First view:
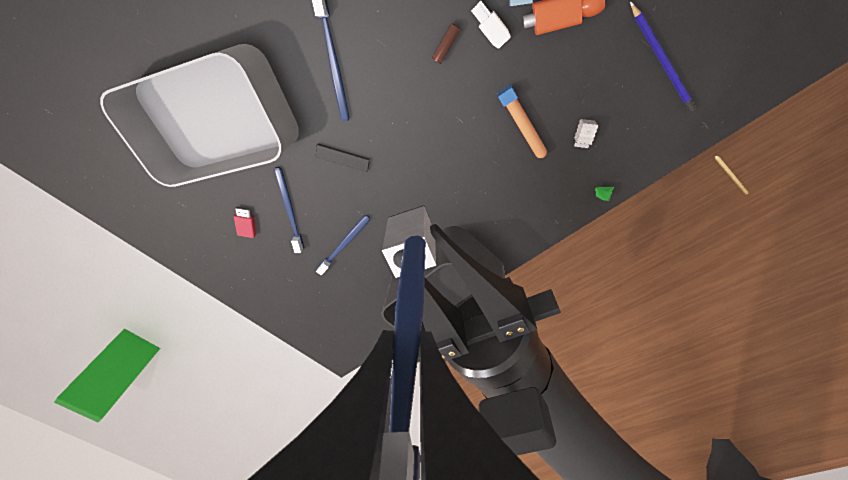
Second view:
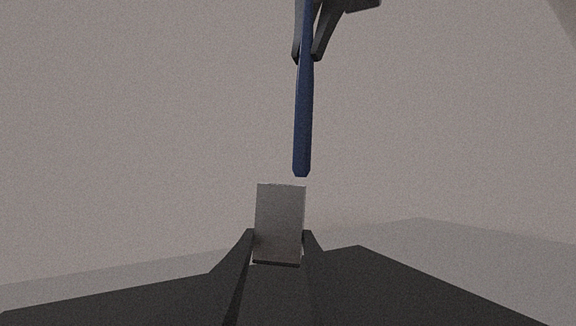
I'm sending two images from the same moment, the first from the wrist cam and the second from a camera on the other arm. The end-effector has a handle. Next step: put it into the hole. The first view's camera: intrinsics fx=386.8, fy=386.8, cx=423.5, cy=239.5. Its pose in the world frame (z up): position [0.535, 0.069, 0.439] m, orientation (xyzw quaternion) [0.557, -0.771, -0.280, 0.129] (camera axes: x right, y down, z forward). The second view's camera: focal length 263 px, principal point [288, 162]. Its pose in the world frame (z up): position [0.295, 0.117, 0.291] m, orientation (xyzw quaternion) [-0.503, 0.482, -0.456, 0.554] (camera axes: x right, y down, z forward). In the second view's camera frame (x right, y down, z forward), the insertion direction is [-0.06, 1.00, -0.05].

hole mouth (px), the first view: [409, 258]
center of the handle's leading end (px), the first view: [415, 238]
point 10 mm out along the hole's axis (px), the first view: [408, 269]
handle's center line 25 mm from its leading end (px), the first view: [412, 267]
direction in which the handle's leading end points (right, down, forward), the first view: [0.02, -0.50, 0.86]
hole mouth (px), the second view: [283, 184]
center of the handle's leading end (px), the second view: [300, 177]
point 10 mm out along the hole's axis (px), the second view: [284, 164]
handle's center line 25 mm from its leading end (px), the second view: [302, 132]
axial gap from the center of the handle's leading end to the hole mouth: 4 mm
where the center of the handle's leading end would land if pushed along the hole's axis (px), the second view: [300, 184]
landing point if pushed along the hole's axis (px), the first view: [415, 234]
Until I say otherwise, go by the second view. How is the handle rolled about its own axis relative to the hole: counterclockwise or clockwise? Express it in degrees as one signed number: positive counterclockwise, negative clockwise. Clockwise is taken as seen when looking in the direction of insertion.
-13.9
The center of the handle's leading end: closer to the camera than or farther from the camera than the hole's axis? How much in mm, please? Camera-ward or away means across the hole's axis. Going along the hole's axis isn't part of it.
11 mm farther
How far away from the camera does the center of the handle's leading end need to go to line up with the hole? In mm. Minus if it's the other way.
-11
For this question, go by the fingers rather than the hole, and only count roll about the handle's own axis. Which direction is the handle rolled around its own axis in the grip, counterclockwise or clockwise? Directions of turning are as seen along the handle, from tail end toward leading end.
counterclockwise
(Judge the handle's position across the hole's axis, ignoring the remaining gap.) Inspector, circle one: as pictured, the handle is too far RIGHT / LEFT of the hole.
Right
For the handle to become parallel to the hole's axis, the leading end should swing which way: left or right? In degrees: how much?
0.8 deg left
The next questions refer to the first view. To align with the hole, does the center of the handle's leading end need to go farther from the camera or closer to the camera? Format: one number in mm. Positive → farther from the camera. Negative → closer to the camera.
14
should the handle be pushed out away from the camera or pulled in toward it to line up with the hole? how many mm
pushed out away from the camera, 14 mm
